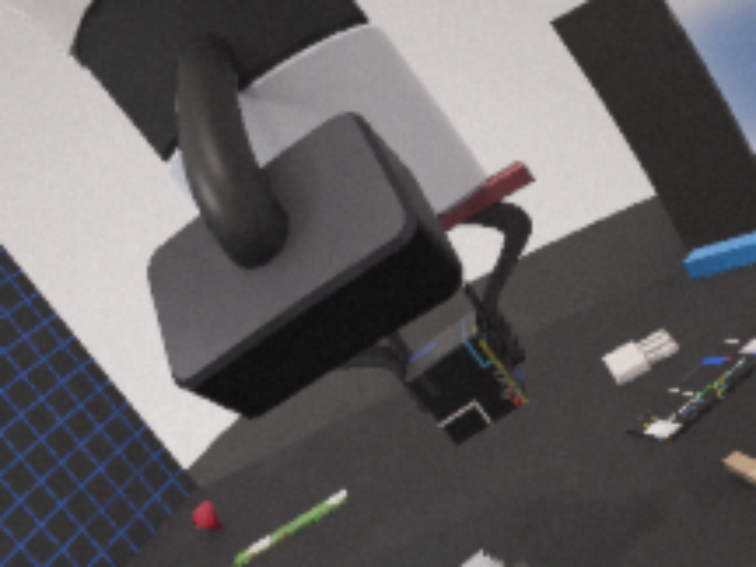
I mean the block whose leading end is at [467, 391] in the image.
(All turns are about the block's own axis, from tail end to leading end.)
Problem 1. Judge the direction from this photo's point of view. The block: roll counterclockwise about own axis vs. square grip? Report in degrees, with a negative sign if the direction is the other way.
3.9

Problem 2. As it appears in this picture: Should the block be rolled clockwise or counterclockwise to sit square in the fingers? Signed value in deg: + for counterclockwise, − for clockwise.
-3.9

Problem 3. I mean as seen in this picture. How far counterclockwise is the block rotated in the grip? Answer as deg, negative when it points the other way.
3.9
